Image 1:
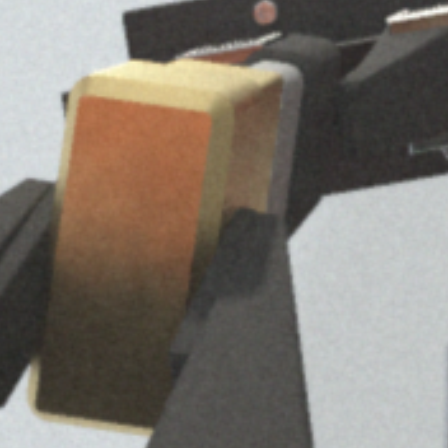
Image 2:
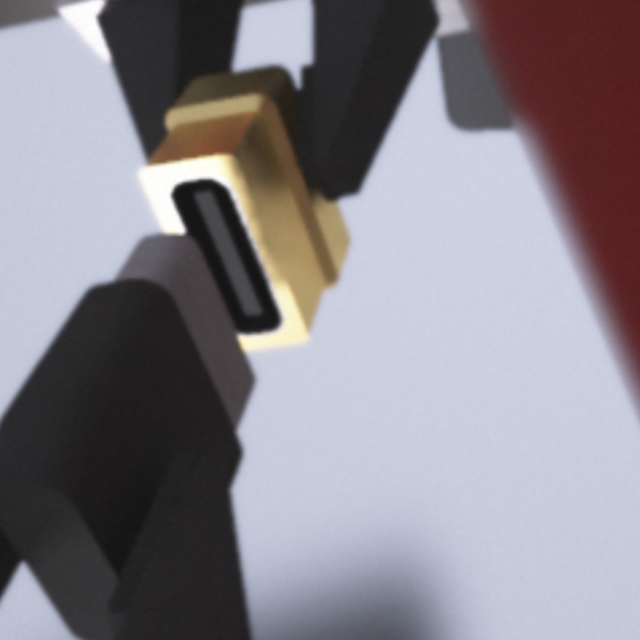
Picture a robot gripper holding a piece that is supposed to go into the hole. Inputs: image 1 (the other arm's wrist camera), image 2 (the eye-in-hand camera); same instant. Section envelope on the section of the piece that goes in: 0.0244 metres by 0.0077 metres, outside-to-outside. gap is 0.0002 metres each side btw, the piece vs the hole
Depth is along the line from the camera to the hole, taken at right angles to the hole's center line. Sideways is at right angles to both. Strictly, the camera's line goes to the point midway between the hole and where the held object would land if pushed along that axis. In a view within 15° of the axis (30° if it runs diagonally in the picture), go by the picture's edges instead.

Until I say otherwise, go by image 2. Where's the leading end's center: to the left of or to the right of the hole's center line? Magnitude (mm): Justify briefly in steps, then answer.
Leading end at [198, 315], hole at [227, 259]
Gap along the axis ≈ 11.2 mm
Pushed straight in, it lands at [227, 259]
Its miss has a component of 0.5 px left
Scale that way ≈ 7.93 px/mm
Offset = 0.5 / 7.93 = 0.1 mm
So: left, 0.1 mm
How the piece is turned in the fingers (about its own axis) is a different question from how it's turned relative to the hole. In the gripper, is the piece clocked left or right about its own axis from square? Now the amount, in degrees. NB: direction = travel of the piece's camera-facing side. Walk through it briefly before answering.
Across its leading end, its midline runs from [169, 320] to [228, 311]
Square in the fingers, that would run from [166, 312] to [230, 319]
So it's rolled about 18° left
So: left, 18°
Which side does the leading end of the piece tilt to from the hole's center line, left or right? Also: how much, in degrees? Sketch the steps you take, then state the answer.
Leading end at [198, 315]
30 mm back along its center line: [94, 524]
If it were straight, that would be at [94, 524]
The difference has a component of 0.2 px left
At about 10.97 px/mm, that's 0.2 / 10.97 = 0.0 mm
Its tail end leans asin(0.0 / 30) = 0° that way
So: 0°
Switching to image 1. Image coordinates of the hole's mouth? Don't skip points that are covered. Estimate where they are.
[213, 191]
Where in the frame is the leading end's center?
[242, 168]
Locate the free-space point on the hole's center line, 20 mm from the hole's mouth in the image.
[263, 152]
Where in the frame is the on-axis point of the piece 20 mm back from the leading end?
[284, 135]
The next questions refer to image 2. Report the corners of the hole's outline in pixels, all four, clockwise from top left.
[162, 183], [223, 172], [288, 330], [231, 337]
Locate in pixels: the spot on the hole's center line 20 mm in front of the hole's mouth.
[174, 367]
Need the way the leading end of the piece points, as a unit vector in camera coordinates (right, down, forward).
[0.09, -0.49, 0.87]
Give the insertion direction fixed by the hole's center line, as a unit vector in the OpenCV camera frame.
[0.09, -0.49, 0.87]
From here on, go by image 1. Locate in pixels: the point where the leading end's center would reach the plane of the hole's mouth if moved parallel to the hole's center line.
[212, 191]
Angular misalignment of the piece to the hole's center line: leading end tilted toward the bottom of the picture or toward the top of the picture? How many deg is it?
0°
